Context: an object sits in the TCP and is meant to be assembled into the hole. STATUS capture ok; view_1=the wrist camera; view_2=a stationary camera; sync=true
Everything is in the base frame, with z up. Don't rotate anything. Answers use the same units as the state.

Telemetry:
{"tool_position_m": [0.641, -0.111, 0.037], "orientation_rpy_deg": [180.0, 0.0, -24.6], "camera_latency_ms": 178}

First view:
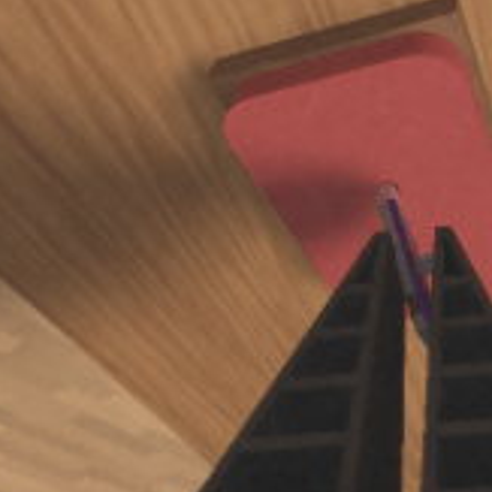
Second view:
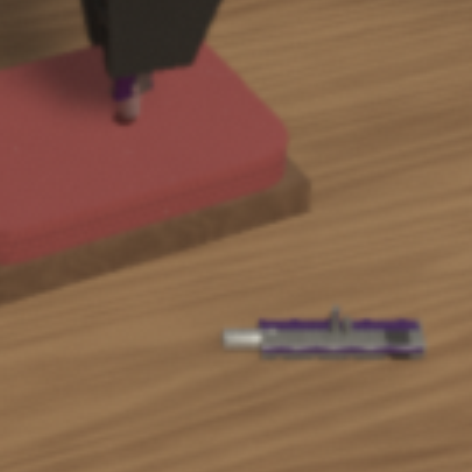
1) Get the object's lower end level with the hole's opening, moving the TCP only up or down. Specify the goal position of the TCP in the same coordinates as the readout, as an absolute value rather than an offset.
[0.641, -0.111, 0.035]
